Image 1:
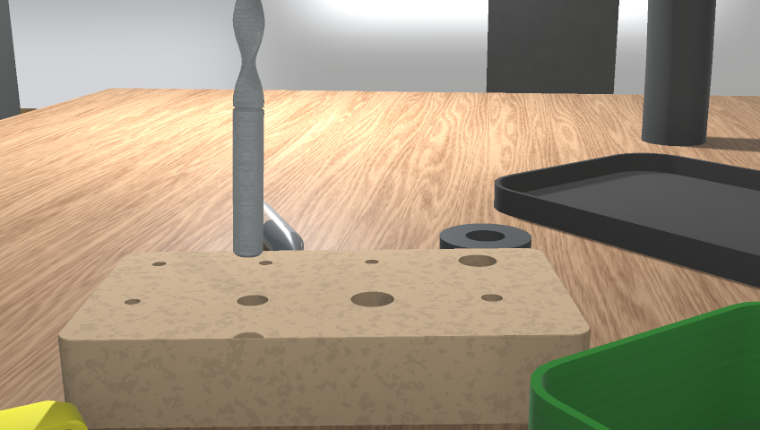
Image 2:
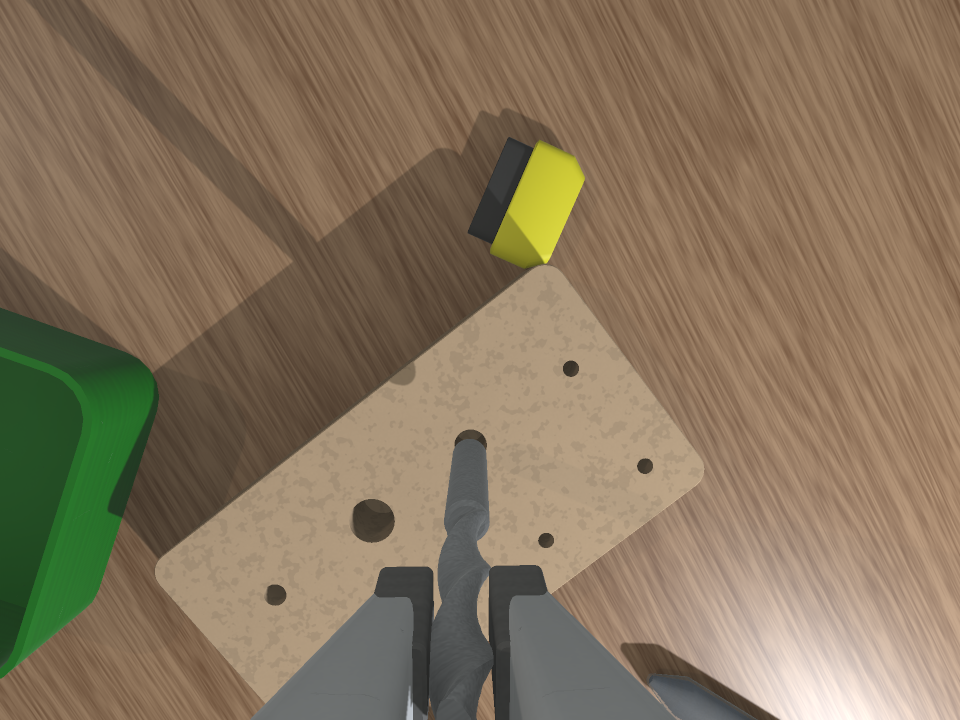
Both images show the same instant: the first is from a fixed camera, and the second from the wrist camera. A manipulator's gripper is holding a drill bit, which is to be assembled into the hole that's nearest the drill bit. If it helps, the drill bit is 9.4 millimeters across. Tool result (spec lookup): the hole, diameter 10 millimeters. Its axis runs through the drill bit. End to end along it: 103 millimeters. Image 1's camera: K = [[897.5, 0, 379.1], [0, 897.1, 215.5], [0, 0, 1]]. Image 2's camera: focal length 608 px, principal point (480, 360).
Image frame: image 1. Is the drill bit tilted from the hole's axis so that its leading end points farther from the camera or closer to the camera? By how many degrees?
Closer, 1°

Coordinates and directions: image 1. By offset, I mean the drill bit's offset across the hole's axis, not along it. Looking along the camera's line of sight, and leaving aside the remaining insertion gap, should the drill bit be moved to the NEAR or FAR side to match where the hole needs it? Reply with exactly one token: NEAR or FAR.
FAR

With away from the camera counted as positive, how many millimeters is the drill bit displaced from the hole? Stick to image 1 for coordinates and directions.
-1 mm
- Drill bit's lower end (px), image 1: (248, 254)
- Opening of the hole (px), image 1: (252, 300)
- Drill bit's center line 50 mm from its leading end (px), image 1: (248, 95)
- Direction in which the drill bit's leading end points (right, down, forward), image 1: [-0.04, 0.97, 0.24]
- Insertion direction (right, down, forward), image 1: [0.01, 0.96, 0.26]
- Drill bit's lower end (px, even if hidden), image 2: (469, 454)
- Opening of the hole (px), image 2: (470, 445)
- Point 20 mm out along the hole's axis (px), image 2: (471, 463)
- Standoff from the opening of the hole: 16 mm
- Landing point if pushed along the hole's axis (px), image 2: (469, 440)
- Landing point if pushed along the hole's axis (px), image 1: (250, 302)
